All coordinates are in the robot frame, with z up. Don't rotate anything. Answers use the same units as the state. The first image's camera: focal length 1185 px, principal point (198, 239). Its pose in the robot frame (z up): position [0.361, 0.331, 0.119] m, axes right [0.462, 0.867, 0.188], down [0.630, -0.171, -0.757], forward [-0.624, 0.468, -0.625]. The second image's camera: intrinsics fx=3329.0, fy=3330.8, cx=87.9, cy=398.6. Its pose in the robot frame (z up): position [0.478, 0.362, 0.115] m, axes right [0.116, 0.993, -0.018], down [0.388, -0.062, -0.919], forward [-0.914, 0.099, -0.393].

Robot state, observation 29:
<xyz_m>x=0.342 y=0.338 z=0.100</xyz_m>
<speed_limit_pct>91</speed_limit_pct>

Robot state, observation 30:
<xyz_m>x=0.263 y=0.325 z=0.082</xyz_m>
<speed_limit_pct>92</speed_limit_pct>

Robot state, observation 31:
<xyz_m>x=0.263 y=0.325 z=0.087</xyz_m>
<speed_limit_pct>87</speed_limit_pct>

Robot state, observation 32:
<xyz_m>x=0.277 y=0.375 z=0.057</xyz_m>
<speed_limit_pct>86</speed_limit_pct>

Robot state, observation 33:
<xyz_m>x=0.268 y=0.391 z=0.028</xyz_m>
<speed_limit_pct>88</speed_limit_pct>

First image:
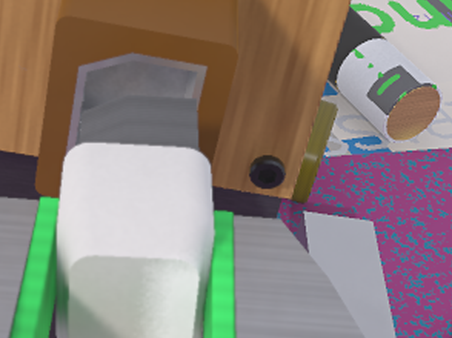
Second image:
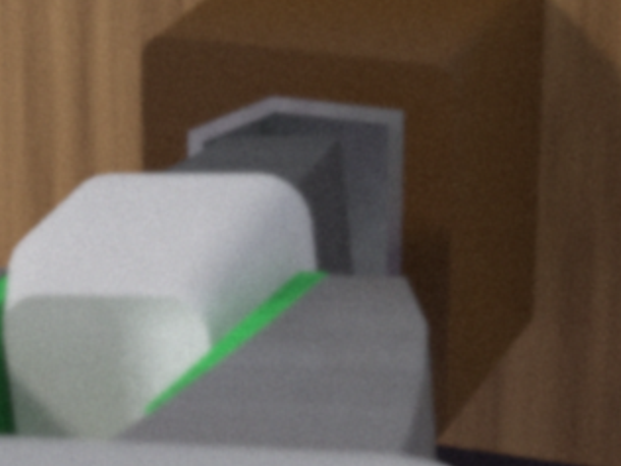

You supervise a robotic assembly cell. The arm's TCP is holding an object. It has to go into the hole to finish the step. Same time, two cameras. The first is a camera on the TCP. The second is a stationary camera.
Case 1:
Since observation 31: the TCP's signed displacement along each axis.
x=0.005 y=0.066 z=-0.059
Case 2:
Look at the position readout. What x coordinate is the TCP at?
0.268 m
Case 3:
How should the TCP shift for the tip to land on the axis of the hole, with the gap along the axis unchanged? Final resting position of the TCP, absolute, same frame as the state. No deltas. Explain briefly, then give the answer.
Now at x=0.268 y=0.391 z=0.028
Move by x=0.000 y=-0.001 z=-0.002
x: 0.268 + 0.000 = 0.268
y: 0.391 - 0.001 = 0.390
z: 0.028 - 0.002 = 0.026
=> x=0.268 y=0.390 z=0.026
